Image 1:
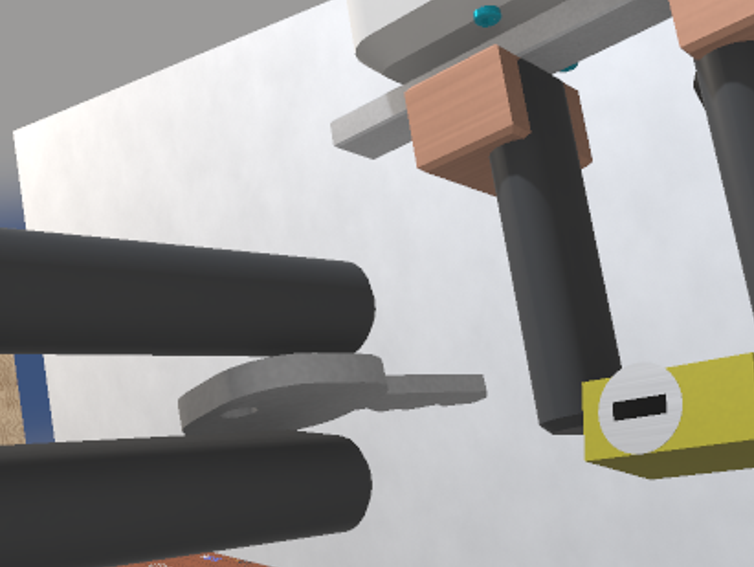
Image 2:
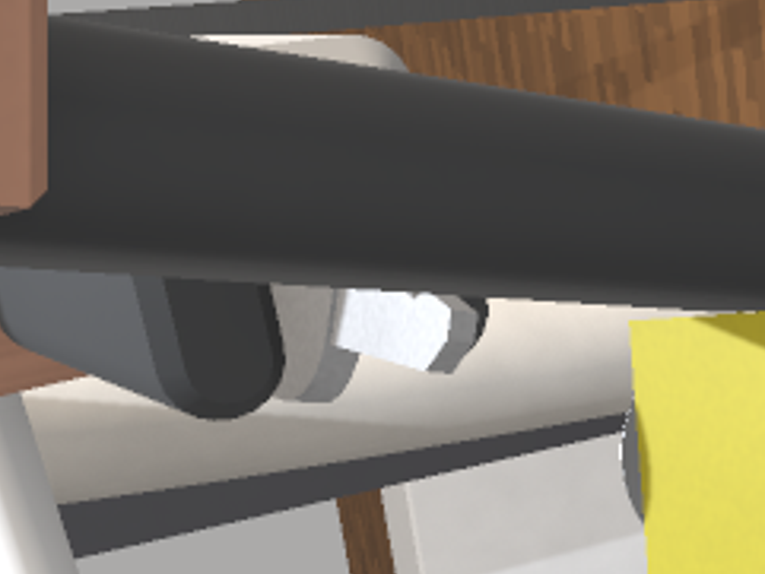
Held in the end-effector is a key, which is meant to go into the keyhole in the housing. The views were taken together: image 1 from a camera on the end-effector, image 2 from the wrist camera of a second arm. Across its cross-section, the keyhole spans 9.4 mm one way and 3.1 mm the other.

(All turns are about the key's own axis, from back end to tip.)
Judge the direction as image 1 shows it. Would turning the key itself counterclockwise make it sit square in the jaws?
no
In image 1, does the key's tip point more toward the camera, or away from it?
away
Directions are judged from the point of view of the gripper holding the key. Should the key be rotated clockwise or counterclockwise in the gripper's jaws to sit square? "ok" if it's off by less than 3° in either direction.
clockwise
